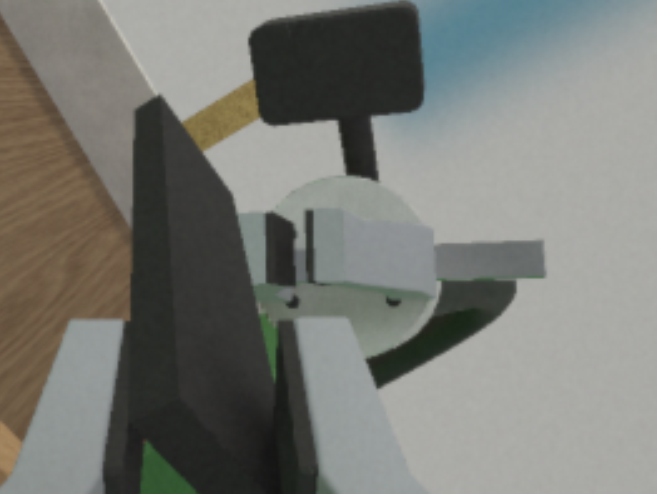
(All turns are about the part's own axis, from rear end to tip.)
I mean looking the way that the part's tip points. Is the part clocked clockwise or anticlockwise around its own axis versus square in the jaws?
Anticlockwise
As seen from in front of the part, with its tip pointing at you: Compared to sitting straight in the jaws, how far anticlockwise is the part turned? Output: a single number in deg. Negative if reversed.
-32
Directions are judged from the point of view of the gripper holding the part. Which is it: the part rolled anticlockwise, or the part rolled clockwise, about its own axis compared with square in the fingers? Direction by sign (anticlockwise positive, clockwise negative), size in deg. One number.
+32
